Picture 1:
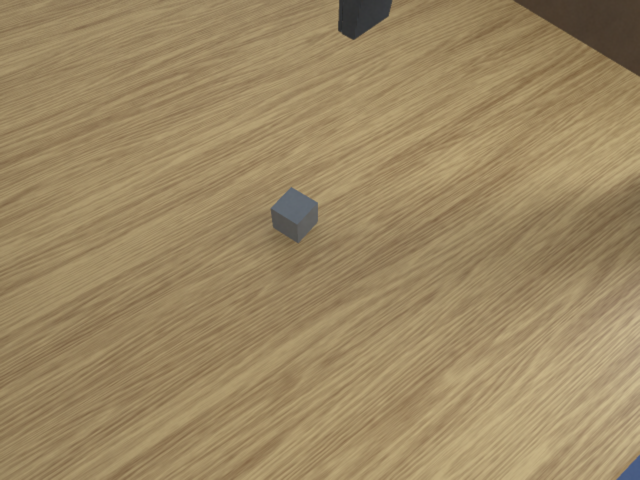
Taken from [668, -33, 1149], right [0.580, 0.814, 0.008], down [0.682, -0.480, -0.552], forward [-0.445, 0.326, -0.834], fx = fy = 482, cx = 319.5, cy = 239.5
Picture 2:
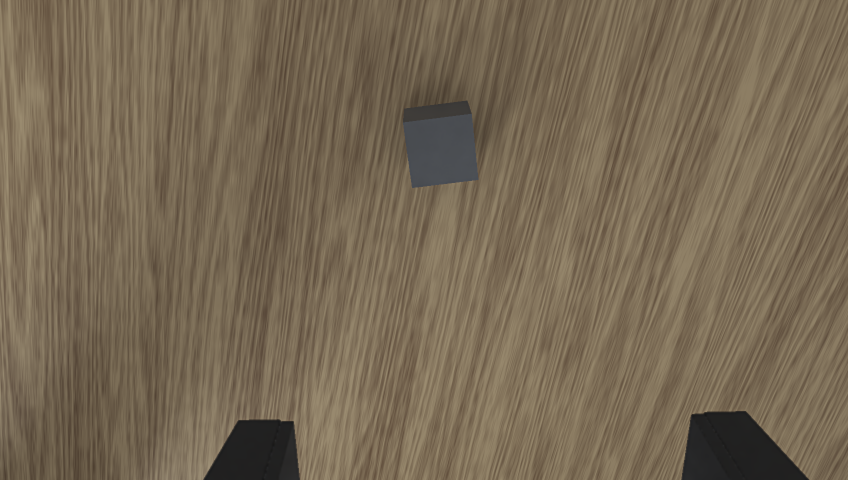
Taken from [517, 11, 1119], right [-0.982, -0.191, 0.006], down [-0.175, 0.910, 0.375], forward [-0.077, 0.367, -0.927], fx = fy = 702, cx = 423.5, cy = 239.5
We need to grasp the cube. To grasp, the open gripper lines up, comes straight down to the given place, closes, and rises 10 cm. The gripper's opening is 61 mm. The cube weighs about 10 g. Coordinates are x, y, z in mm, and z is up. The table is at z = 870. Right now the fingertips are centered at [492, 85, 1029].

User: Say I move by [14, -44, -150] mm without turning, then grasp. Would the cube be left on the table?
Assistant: Yes.

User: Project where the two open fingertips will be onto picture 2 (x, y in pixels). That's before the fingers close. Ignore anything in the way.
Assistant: [346, 59] and [529, 55]

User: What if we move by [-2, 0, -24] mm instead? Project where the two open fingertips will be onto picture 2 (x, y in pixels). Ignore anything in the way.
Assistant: [330, 394] and [647, 389]

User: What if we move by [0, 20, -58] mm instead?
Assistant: [326, 382] and [573, 377]

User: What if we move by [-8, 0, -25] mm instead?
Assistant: [364, 396] and [677, 391]

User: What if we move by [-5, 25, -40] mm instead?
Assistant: [333, 448] and [602, 443]
